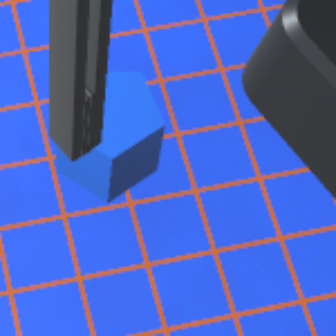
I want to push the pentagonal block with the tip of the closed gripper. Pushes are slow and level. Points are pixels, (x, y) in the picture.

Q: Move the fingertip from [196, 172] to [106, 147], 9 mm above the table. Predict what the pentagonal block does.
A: It slides along with almost no turn.
